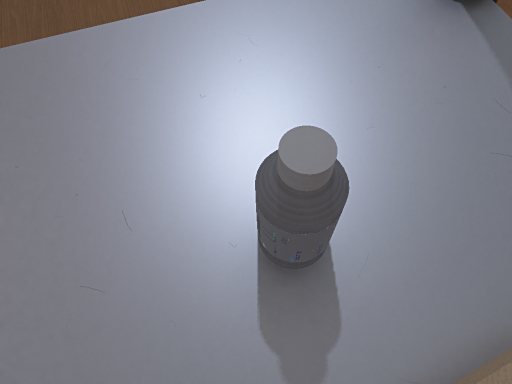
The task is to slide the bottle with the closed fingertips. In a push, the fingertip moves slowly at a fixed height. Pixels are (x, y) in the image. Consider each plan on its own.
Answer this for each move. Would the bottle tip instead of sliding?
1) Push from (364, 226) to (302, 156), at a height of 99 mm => Yes
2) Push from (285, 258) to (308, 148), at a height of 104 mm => Yes
